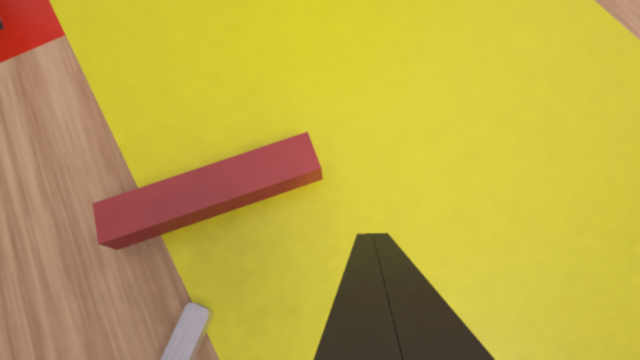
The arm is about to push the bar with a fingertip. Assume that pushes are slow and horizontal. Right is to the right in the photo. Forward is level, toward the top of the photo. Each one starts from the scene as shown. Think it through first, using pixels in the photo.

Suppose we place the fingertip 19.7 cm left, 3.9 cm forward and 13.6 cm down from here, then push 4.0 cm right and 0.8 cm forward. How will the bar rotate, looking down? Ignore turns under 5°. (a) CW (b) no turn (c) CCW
Center of mass: [212, 190]
Path: [63, 223] to [122, 211]
Looking along the push, its line passes 0.1 cm left of the center of mass.
That leaves almost no lever to turn it.
Answer: b

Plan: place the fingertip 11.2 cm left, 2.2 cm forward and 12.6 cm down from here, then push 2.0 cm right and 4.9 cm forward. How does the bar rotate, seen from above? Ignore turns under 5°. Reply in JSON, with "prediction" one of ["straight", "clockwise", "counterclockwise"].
Center of mass: [212, 190]
Path: [176, 244] to [215, 172]
Looking along the push, its line passes 0.2 cm left of the center of mass.
The fingertip meets that side 42° from head-on, so it slides along it, and the force ends up left of the center of mass.
That turns it clockwise.
Answer: {"prediction": "clockwise"}
